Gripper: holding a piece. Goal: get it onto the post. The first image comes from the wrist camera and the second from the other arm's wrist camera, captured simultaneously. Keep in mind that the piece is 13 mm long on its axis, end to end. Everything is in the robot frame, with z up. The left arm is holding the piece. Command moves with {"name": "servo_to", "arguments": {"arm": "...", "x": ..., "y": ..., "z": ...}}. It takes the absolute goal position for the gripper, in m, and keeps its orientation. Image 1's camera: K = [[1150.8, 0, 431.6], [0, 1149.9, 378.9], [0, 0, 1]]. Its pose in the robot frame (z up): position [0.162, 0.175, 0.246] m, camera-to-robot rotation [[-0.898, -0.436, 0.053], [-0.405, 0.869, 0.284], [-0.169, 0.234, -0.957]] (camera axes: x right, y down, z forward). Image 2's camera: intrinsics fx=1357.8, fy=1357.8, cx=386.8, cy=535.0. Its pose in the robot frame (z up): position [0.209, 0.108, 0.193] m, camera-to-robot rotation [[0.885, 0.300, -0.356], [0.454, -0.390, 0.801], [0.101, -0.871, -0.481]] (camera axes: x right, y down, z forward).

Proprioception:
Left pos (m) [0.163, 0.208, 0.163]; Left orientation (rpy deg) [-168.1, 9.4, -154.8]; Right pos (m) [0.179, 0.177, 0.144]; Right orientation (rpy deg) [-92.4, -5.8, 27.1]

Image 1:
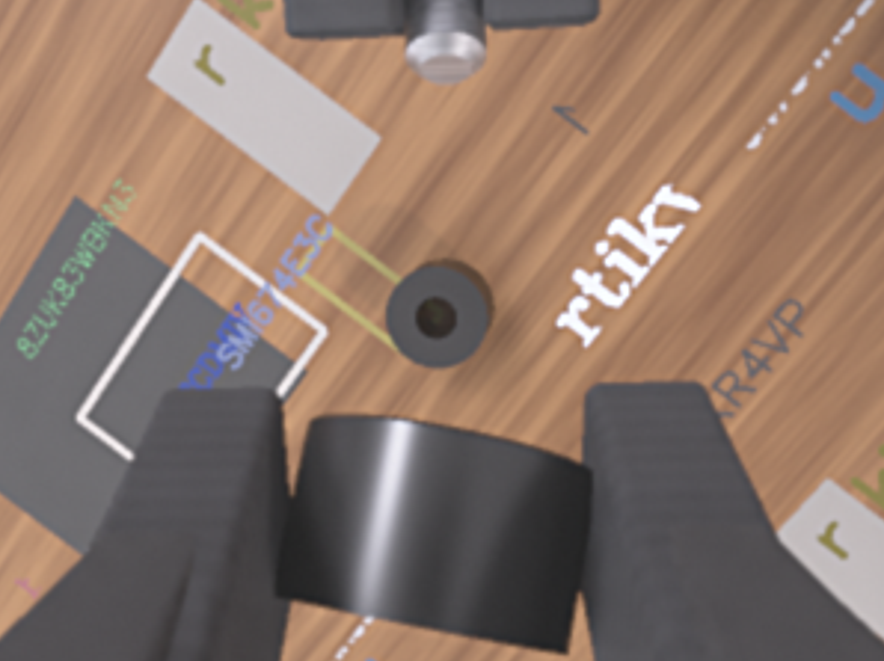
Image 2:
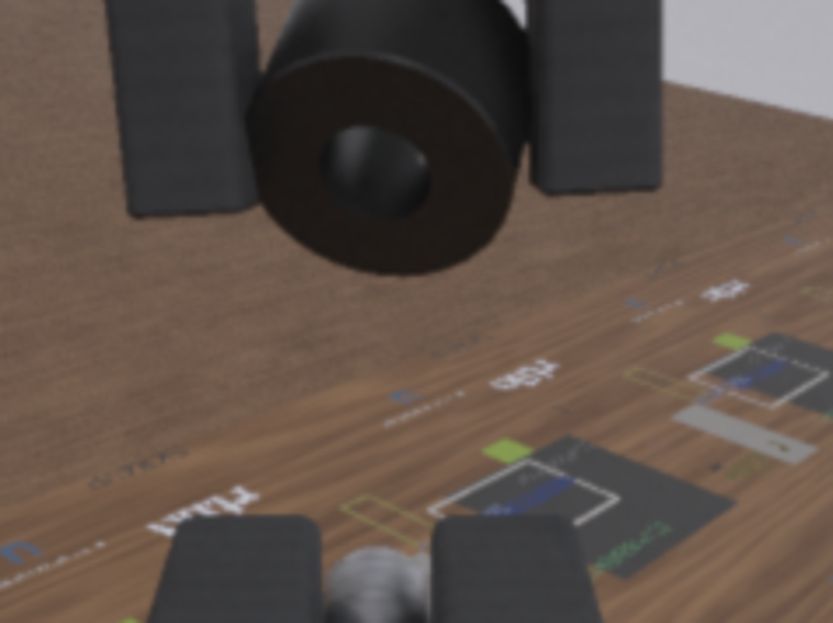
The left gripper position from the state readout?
[0.163, 0.208, 0.163]
